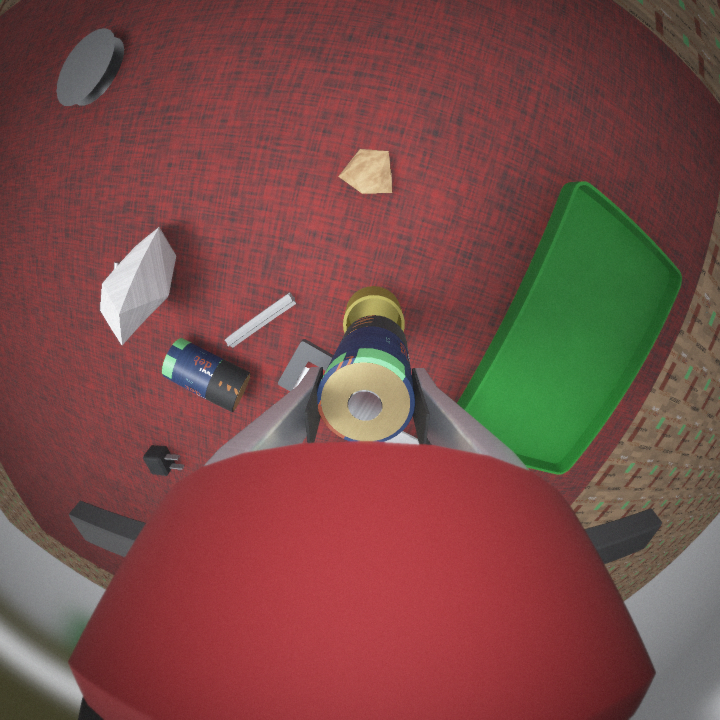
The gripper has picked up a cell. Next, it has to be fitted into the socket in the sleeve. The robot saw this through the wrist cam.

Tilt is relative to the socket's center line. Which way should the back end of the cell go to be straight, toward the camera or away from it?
Away from the camera, by 5.1°.
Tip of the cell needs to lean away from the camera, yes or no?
No
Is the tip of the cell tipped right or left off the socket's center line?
Right
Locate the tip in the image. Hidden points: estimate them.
x=374, y=346
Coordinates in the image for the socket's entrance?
x=373, y=325
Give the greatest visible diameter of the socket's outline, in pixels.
55 px
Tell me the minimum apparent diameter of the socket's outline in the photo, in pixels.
52 px
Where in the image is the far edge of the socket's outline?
x=374, y=350
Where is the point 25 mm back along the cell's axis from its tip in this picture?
x=371, y=364
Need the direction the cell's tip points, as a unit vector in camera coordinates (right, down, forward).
[0.09, -0.35, 0.93]
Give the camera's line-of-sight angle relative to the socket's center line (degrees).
19.3°
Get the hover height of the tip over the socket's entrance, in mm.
32.8 mm
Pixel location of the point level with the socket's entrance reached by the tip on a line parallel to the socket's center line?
x=373, y=325
